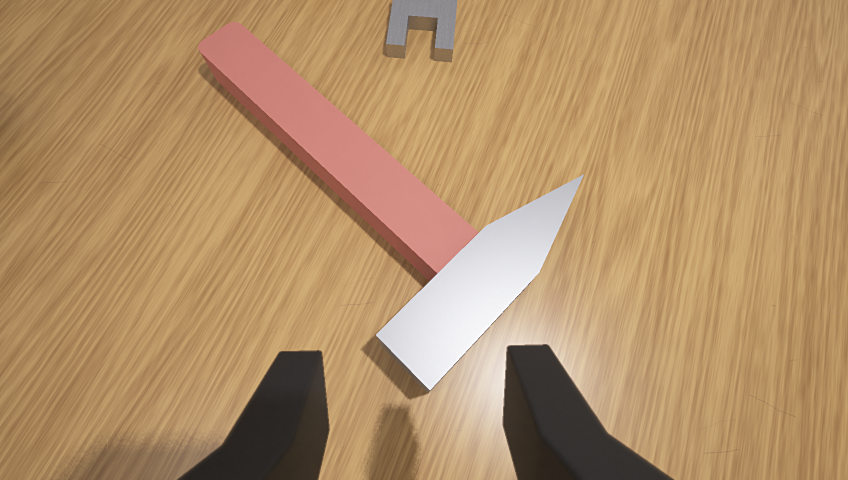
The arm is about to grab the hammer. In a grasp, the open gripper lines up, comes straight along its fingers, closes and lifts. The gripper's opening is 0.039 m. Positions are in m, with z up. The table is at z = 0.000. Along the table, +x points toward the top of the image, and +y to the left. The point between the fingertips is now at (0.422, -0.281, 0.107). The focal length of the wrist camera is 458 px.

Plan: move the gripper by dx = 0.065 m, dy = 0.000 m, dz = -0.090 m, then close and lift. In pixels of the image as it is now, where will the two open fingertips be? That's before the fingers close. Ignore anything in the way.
(374, 250) and (460, 248)

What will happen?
A finger hits the hammer on the way in.
